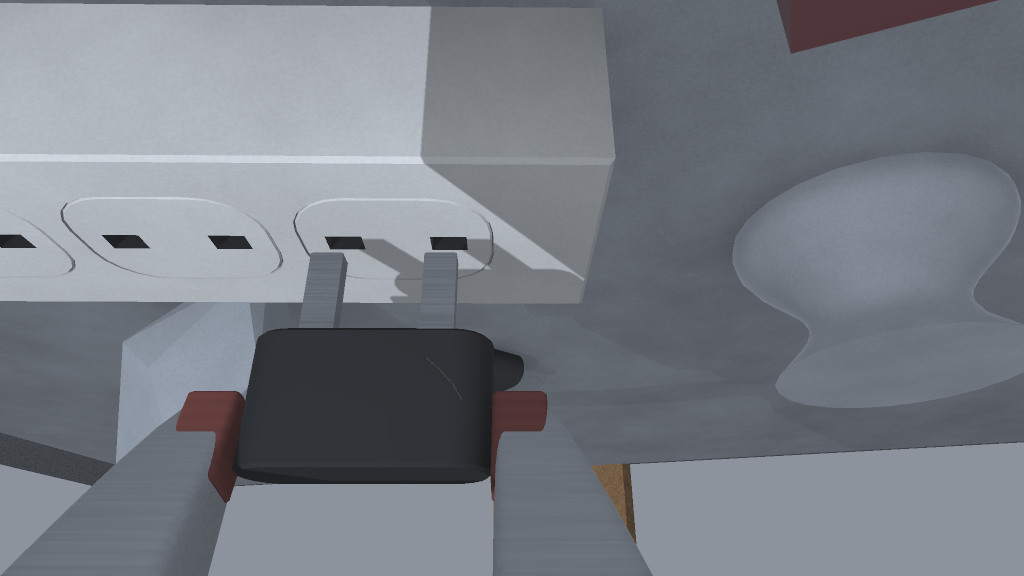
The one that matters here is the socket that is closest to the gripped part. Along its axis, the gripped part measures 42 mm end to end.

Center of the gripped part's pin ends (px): (385, 256)
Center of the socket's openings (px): (397, 243)
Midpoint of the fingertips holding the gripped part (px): (371, 406)
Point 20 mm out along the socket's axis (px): (389, 329)
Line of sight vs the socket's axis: 59°
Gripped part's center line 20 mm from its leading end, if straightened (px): (376, 350)
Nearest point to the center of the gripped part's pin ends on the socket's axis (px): (394, 274)
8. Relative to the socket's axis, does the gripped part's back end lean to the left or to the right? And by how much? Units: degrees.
0°
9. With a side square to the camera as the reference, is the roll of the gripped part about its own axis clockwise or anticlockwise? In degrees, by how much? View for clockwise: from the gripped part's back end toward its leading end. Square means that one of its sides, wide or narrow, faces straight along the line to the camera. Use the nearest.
13° anticlockwise
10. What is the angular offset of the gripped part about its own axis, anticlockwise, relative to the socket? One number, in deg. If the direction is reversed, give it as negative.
+1
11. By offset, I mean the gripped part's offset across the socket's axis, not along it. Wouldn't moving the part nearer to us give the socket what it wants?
No
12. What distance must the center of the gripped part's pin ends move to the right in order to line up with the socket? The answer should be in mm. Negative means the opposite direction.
+2.0
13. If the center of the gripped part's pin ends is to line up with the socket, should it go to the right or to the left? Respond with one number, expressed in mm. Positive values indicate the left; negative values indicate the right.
-2.0
